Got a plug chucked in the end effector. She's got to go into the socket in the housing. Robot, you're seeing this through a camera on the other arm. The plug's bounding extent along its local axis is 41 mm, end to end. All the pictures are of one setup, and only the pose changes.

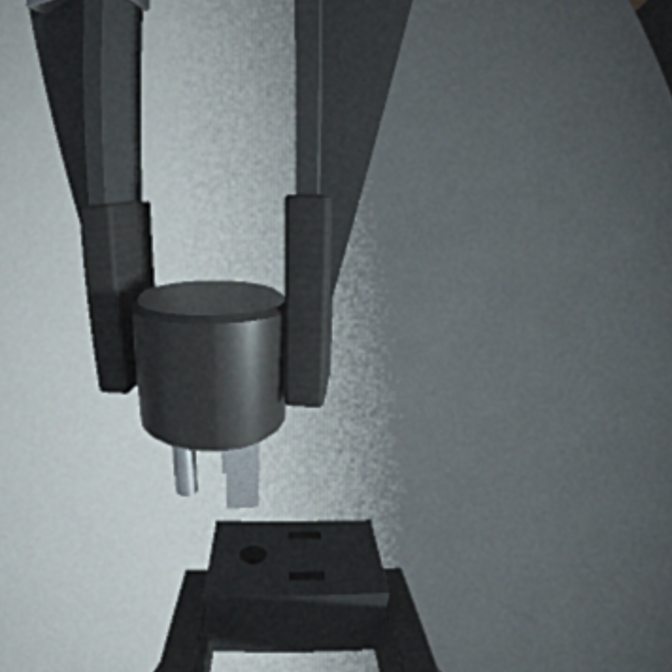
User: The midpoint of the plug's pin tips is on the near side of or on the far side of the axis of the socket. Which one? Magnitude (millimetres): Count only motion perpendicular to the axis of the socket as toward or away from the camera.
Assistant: far side, 9 mm
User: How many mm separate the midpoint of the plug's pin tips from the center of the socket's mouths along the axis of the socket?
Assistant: 11 mm

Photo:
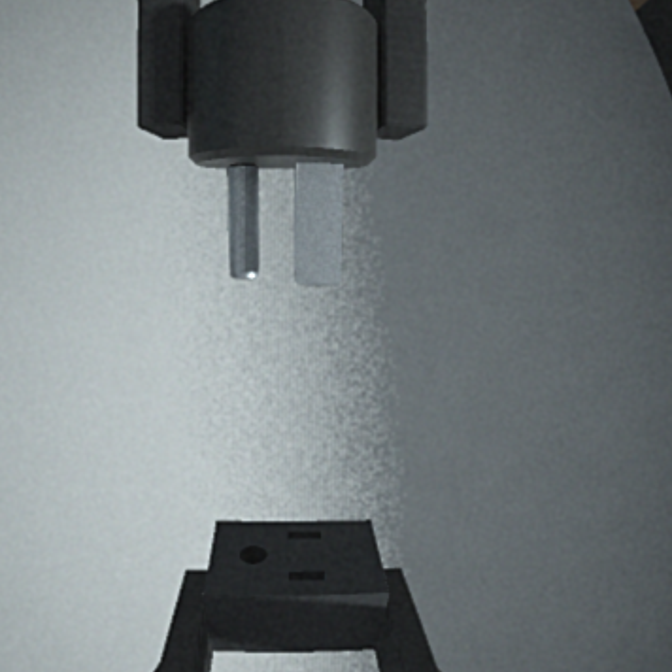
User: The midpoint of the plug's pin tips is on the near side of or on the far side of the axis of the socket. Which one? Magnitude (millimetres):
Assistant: 0 mm
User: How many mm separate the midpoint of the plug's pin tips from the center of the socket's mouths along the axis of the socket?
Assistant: 56 mm

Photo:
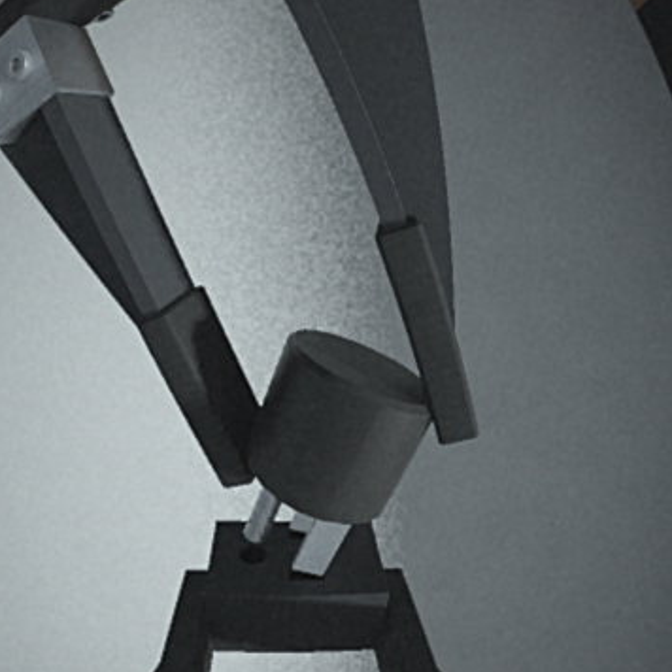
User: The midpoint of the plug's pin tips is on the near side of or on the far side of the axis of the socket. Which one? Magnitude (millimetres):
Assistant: 0 mm
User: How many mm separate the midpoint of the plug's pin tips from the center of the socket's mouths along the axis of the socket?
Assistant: 4 mm

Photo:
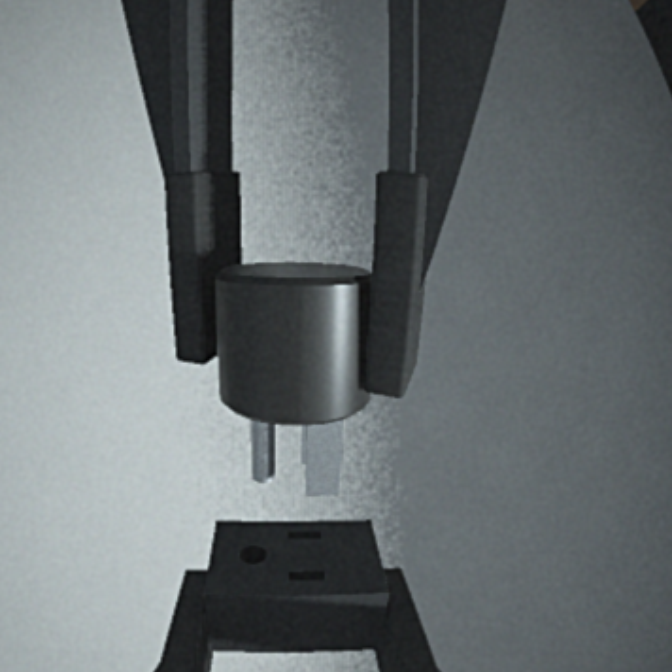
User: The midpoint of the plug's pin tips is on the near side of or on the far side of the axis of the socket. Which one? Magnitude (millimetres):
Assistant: far side, 5 mm
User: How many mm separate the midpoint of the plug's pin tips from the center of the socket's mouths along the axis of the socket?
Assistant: 16 mm

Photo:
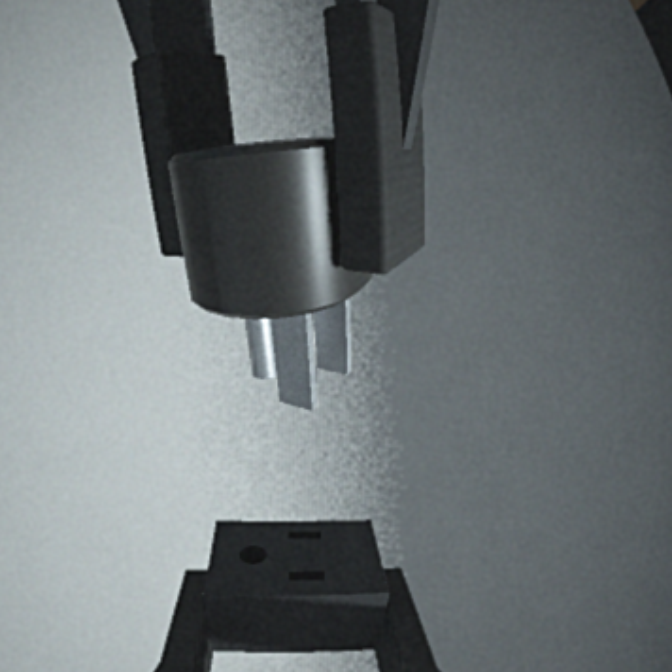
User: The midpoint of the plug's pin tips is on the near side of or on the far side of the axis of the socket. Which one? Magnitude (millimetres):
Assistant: far side, 4 mm
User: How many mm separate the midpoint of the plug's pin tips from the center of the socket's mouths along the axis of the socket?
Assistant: 37 mm

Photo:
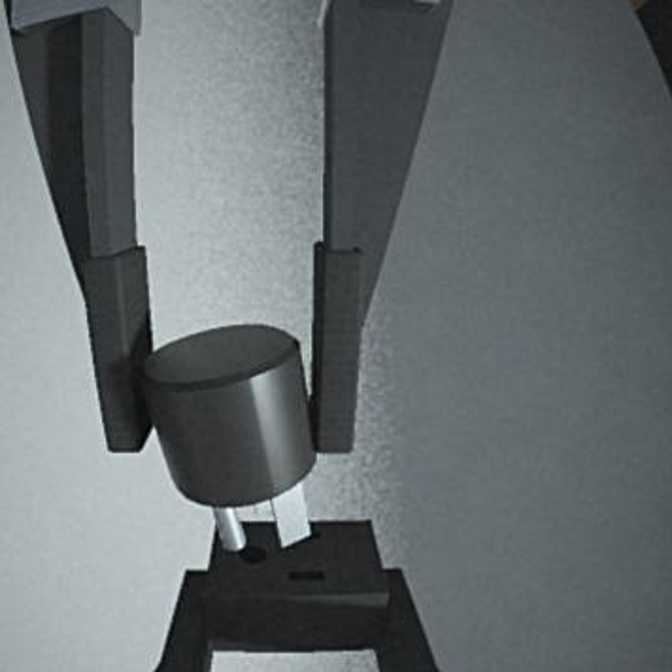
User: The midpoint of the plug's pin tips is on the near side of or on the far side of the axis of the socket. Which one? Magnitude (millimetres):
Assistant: far side, 3 mm
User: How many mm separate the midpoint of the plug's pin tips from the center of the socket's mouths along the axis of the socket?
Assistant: 3 mm
